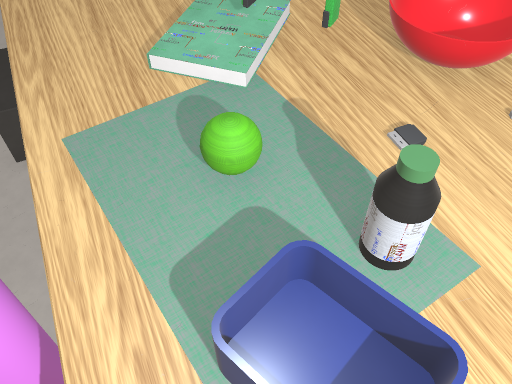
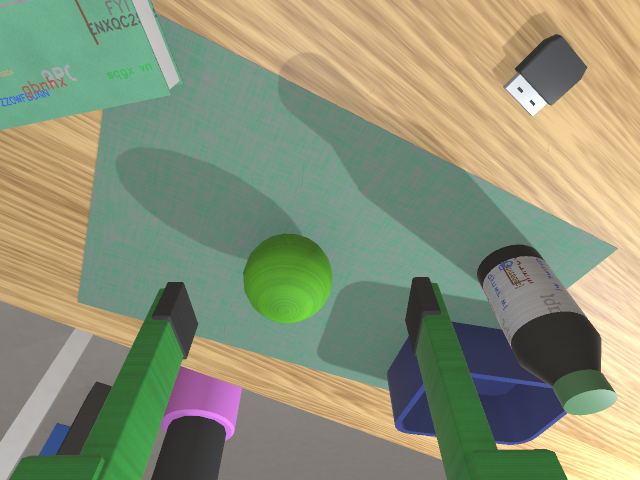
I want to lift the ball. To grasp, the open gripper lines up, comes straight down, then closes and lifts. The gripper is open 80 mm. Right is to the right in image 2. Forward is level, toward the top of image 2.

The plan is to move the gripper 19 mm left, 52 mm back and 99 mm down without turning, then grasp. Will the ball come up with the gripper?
No

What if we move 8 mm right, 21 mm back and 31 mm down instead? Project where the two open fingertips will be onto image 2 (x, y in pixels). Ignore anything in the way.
(236, 284) and (406, 281)

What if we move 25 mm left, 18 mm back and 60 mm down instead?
(182, 242) and (333, 239)
